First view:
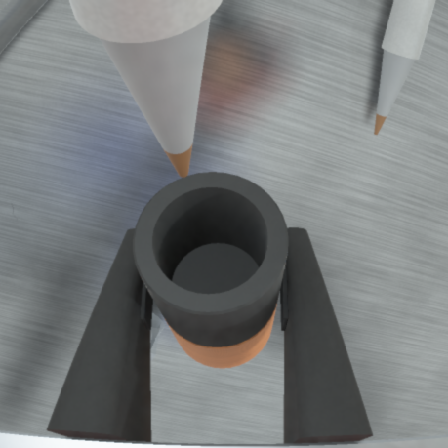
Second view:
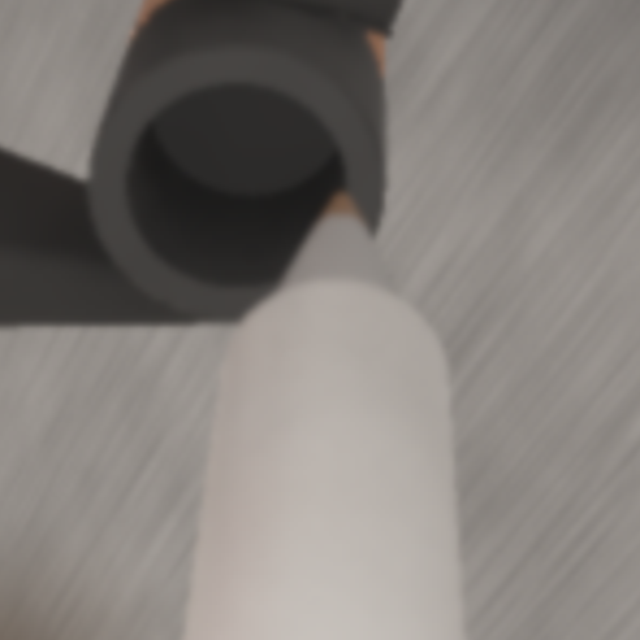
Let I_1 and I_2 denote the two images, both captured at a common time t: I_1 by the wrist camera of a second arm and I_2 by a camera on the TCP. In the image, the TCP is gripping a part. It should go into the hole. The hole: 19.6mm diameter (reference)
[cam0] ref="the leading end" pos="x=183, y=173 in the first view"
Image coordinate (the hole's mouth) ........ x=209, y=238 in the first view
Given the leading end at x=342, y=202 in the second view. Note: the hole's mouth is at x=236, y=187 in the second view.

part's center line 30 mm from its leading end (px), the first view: x=157, y=40
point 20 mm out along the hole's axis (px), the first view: x=200, y=177
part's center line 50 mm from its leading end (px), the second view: x=331, y=462
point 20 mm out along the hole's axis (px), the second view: x=222, y=270
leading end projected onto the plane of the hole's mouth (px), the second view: x=343, y=175
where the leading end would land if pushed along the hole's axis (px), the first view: x=187, y=193

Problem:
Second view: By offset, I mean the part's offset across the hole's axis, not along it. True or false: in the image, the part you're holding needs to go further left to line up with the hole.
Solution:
True

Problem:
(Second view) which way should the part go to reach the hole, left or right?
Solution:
left

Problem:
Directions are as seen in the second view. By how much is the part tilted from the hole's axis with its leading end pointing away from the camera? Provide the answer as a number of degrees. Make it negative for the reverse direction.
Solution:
0

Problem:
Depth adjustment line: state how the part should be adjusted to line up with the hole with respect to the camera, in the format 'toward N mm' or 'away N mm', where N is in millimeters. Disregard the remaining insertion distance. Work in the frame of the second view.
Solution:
away 2.0 mm

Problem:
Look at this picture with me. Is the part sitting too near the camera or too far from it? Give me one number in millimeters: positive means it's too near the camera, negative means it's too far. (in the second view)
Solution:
+2.0 mm

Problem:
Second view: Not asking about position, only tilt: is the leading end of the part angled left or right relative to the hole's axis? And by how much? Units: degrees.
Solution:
0 deg

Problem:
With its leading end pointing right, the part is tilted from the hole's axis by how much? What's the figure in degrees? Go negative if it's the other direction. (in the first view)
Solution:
0

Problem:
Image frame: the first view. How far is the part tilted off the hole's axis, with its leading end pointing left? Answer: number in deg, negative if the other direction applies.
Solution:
0
